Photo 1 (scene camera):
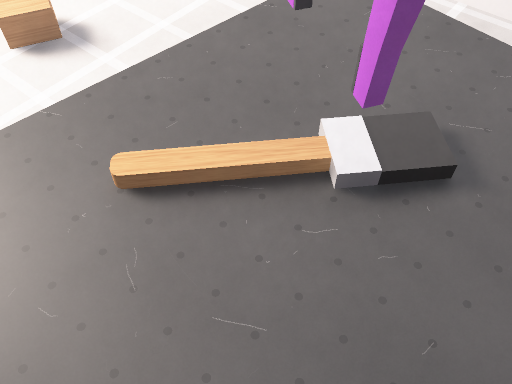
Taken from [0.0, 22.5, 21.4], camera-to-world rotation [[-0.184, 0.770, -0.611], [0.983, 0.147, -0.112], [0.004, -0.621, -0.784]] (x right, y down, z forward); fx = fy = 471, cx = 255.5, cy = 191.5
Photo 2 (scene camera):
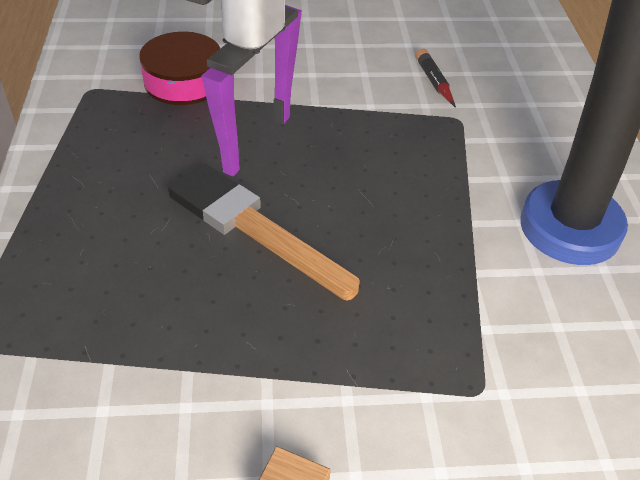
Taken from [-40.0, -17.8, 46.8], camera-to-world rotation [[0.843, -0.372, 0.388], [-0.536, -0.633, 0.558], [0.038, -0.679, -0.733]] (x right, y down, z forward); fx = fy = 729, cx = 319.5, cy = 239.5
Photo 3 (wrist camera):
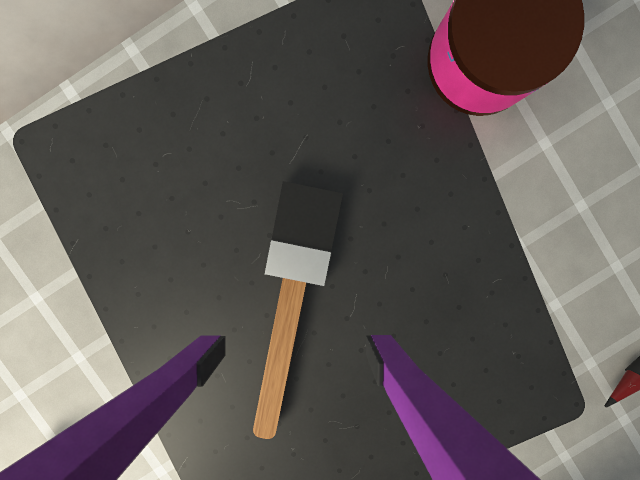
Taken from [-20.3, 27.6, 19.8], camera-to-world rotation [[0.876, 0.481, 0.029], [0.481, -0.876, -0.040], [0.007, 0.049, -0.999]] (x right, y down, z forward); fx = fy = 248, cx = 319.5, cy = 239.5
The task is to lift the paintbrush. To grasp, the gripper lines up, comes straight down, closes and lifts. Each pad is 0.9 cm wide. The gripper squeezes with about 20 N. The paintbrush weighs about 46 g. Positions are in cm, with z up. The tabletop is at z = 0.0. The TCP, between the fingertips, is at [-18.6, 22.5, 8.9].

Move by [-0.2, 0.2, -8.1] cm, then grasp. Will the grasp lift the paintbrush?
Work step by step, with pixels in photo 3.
Open fingertips: [263, 292] and [345, 292]
Their height above the table: 0.8 cm
Way in: clear.
The fingers overlap it by 0.4 cm from their tips.
Width at the pads: 1.9 cm
Once gripped, the pads press on it about 5° from head-on.
Weight: about 46 g
Center of mass: [293, 286], 0.4 cm horizontally from the middle of where it's gripped
The pads can hold that.
Answer: Yes

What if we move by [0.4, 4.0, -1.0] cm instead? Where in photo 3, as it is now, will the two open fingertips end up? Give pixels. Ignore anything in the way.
[278, 268] and [408, 268]
